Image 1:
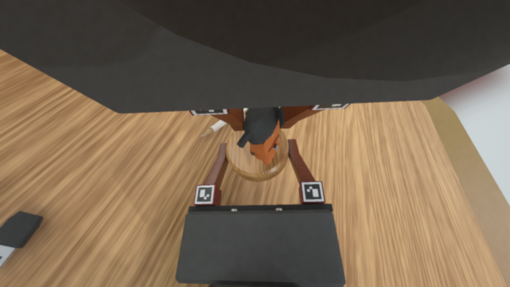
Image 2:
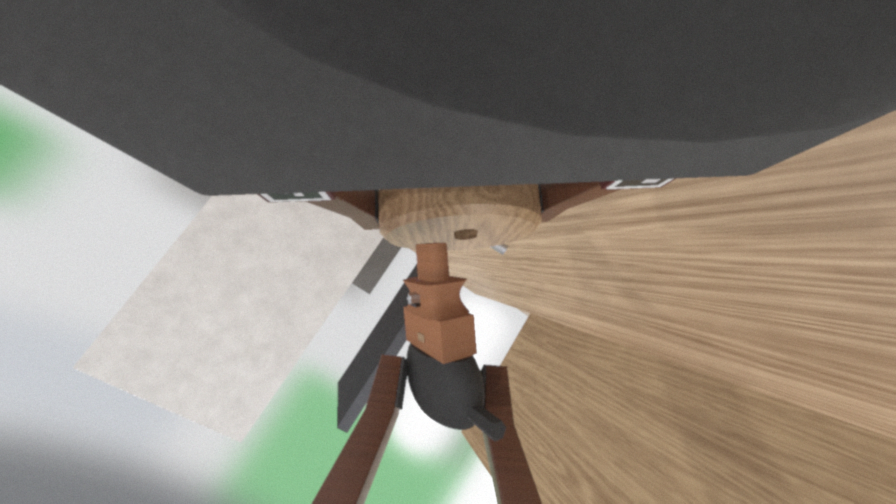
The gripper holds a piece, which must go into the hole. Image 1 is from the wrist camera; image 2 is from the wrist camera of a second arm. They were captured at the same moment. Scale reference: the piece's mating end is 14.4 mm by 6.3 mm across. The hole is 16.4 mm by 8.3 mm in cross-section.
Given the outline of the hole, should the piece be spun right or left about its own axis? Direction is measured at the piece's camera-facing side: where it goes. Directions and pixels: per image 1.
Right

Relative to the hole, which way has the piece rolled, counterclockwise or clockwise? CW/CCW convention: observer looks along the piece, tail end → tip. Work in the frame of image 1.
Clockwise

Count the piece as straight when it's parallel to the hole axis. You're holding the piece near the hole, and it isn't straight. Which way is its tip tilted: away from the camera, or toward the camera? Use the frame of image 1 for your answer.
toward

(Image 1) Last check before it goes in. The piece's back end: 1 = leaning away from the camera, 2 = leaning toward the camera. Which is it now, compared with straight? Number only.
1

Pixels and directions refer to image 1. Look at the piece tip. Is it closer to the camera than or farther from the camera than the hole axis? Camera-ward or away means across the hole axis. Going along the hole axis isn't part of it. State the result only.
Closer

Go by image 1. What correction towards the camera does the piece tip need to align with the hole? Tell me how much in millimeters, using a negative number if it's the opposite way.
-16.0

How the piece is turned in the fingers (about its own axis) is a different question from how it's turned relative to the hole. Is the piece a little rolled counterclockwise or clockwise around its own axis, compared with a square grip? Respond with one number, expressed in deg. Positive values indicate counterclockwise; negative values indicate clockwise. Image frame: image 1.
-32
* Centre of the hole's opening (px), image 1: [254, 147]
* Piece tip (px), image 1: [268, 158]
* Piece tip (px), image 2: [430, 243]
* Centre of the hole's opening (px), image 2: [465, 234]
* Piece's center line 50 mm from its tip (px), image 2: [443, 399]
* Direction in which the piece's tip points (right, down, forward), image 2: [-0.08, -1.00, -0.05]
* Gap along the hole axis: 5.6 mm
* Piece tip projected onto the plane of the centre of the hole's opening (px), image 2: [429, 226]
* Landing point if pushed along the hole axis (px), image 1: [269, 161]
